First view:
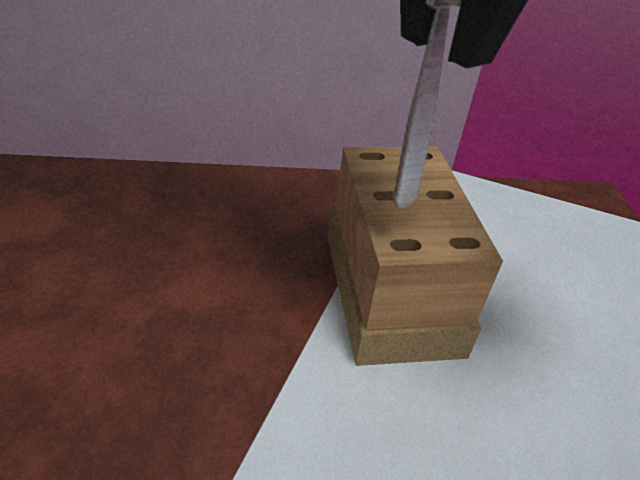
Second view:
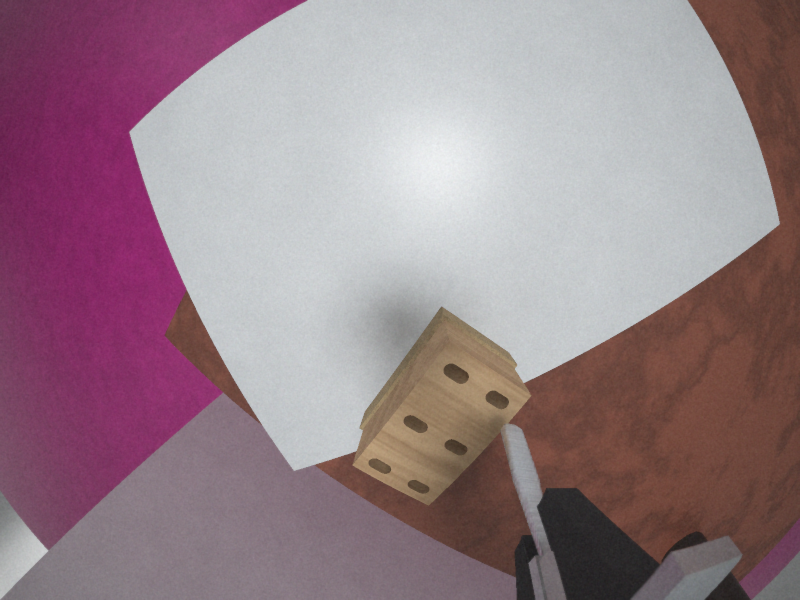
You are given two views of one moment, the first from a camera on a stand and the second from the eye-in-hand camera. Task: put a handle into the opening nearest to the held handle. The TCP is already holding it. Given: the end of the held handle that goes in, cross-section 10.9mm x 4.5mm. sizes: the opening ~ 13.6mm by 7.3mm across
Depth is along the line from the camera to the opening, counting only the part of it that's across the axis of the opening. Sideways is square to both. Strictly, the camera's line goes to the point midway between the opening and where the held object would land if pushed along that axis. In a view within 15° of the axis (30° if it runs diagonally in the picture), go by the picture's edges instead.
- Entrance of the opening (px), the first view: [405, 245]
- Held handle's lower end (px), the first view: [403, 205]
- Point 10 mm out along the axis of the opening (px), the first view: [410, 226]
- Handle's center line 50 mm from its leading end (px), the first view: [428, 80]
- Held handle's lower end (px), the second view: [510, 426]
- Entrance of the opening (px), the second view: [497, 400]
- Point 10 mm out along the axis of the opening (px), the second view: [501, 409]
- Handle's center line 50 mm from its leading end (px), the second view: [533, 505]
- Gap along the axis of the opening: 20.0 mm
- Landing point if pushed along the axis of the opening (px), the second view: [501, 406]
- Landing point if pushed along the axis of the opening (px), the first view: [394, 242]

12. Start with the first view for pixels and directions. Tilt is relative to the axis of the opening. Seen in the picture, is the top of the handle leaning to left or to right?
left

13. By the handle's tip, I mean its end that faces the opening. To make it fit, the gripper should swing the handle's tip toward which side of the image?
Left

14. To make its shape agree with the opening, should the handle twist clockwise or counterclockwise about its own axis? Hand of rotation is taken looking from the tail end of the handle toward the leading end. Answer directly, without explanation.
Clockwise

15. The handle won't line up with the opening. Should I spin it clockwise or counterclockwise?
Spin it 19.2° clockwise.

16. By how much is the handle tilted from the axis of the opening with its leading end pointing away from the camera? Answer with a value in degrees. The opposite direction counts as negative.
-3.3

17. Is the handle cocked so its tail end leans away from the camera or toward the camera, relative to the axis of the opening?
Away

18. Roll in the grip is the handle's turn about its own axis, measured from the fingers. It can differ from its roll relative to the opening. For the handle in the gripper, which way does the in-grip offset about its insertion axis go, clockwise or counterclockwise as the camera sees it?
clockwise

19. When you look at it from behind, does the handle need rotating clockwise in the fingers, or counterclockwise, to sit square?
counterclockwise

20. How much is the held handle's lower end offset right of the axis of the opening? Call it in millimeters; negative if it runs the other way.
-4.6

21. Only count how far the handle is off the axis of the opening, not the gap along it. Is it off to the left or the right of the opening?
left

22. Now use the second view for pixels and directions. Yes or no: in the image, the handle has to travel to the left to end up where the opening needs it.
Yes
